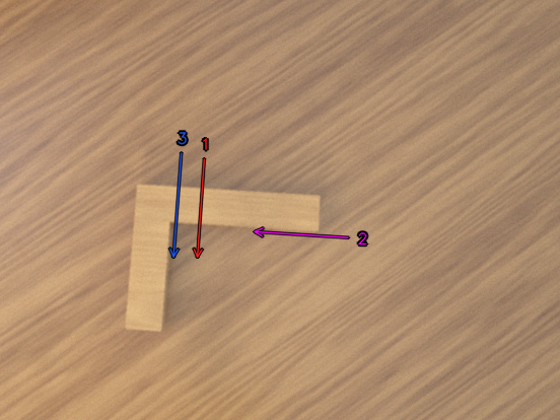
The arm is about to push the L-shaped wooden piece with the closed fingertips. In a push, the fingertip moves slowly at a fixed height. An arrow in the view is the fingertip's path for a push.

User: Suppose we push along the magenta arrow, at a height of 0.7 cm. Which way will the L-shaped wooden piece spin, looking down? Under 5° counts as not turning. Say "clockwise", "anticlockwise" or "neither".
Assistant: neither

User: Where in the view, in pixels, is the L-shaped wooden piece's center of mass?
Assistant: (199, 232)

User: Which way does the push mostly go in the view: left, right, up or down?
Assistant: left

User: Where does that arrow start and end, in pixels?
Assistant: From (348, 237) to (254, 231)
